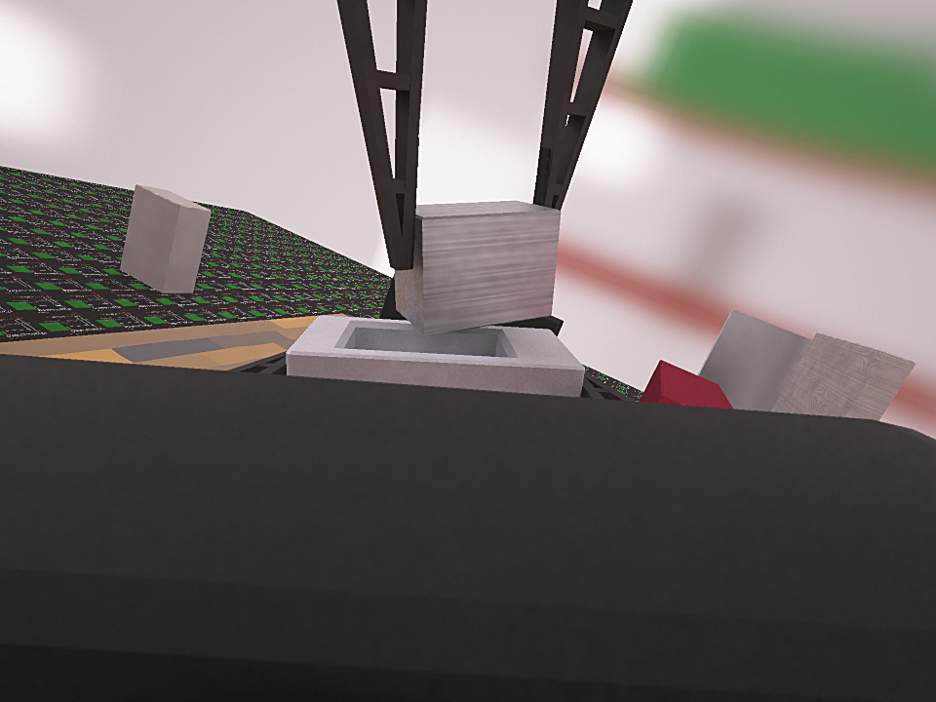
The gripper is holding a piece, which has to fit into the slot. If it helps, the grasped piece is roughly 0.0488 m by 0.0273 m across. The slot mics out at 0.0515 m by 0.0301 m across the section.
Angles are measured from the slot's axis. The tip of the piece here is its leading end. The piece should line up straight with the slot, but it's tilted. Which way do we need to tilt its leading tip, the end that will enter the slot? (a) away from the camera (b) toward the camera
b
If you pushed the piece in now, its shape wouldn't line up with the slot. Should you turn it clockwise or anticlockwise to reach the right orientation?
Turn it clockwise.
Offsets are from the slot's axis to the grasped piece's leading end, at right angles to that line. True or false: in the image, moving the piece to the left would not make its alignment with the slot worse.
True
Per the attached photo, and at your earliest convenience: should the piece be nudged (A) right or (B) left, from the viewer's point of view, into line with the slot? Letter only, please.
B
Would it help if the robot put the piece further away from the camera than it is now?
No
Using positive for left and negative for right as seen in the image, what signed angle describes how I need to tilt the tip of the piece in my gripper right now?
4°
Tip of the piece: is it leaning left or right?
Right.
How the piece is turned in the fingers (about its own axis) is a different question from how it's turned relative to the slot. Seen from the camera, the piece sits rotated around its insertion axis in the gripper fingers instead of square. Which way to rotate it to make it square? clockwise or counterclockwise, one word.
counterclockwise
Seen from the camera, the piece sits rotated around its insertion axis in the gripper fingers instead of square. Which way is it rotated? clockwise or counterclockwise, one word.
clockwise
